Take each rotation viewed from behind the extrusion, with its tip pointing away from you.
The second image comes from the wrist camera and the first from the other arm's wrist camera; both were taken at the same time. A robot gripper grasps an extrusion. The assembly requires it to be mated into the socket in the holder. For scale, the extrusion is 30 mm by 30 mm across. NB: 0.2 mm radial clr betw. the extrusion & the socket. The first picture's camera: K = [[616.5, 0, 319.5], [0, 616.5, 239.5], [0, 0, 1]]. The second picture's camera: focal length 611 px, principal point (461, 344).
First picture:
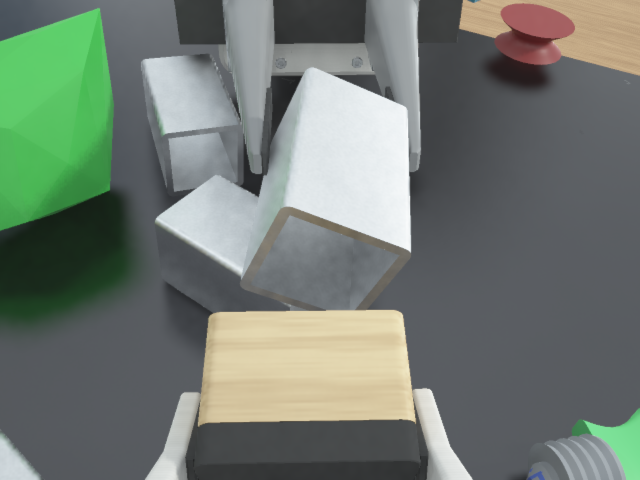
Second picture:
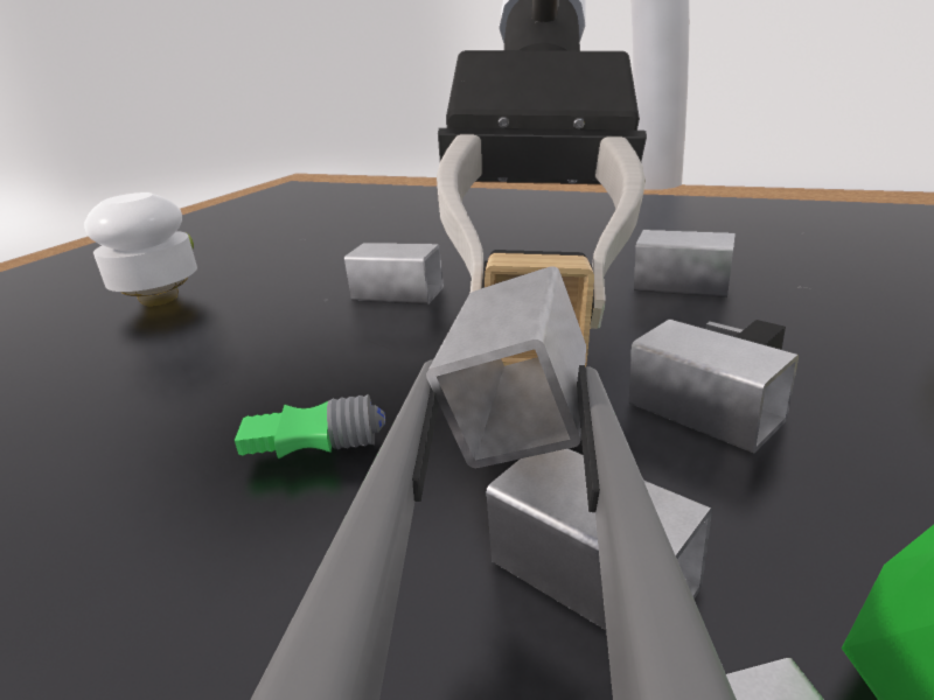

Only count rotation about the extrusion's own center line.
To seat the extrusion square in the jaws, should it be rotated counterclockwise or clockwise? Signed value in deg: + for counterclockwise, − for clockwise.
-23

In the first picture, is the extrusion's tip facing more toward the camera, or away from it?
toward

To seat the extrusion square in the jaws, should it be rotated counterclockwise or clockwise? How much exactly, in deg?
clockwise, 23°
